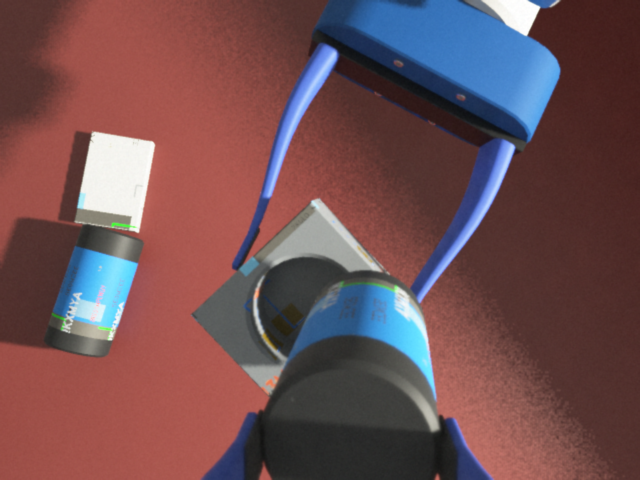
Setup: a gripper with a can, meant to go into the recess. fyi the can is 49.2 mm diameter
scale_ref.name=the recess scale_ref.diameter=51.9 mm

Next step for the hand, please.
Swing the can's rear end 4.4 deg to the right and 6.0 deg toward the top of the picture, pivoting on its leading end. Shift the can 27.9 mm to the left and 1.1 mm toward the top of the picture. Then push it straight in.

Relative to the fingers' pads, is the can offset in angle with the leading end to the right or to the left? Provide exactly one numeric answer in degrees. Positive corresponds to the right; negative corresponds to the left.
4.4
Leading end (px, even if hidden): (367, 323)
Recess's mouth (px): (305, 313)
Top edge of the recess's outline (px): (305, 257)
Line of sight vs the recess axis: 13.8 deg
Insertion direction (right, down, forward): [0.06, -0.10, 0.99]
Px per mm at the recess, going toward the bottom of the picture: 2.1

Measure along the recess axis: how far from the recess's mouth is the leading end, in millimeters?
Can't tell exactly when looking along the axis: probably 1 to 28 mm. A look from the side would settle it.
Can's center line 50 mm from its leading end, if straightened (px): (370, 359)
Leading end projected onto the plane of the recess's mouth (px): (366, 316)
